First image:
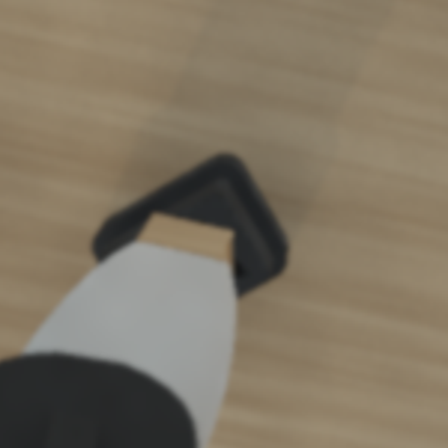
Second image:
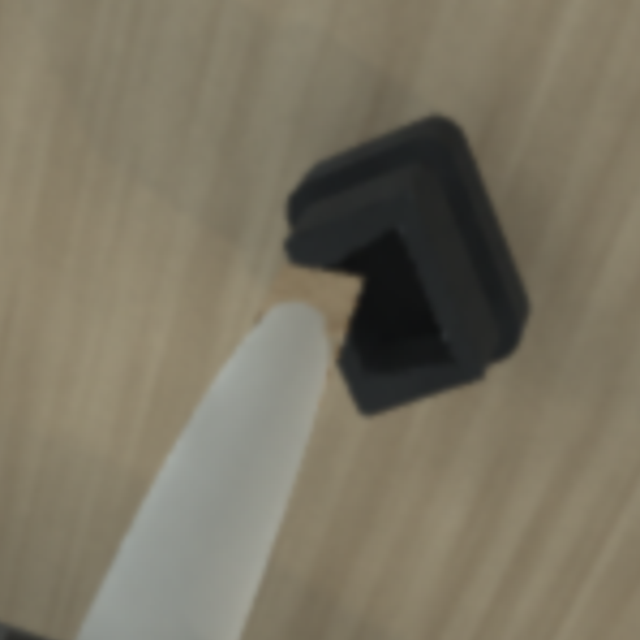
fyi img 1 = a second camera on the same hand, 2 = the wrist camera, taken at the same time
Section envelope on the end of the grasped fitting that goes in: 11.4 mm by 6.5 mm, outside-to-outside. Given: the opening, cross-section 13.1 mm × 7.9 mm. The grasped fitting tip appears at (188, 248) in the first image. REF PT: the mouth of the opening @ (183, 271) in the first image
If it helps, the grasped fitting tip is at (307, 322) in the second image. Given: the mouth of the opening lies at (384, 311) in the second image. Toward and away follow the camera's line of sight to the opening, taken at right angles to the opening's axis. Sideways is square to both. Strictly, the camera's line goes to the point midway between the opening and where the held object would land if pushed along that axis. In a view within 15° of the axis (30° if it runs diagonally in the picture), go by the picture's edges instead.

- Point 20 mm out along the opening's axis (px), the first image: (166, 324)
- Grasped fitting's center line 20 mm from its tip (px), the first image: (158, 308)
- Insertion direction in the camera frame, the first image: [0.07, -0.38, 0.92]
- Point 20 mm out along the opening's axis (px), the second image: (332, 411)
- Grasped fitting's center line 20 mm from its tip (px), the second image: (250, 446)
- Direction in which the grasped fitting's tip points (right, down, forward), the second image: [0.22, -0.63, 0.75]
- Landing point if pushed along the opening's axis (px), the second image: (329, 286)
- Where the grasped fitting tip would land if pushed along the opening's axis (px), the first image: (194, 231)
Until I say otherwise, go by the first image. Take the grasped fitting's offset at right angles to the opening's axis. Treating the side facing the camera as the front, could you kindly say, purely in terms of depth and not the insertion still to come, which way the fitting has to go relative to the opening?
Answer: Toward the back
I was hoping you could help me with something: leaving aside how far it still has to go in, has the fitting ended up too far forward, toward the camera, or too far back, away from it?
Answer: forward
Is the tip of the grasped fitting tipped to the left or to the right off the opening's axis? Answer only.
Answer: Right
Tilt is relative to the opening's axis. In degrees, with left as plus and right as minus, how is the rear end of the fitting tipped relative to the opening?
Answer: +3°
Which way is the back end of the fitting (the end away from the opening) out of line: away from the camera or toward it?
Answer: Away from the camera
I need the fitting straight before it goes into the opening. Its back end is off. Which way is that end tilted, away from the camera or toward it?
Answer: Away from the camera.
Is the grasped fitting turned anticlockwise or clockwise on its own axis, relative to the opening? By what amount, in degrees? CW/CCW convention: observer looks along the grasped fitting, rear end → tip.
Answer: 42 deg clockwise
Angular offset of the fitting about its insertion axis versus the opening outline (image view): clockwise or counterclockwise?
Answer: clockwise
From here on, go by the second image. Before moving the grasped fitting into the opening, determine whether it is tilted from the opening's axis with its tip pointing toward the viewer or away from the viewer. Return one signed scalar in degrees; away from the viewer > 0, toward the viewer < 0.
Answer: -2
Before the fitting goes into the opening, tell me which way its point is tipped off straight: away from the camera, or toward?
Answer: Toward
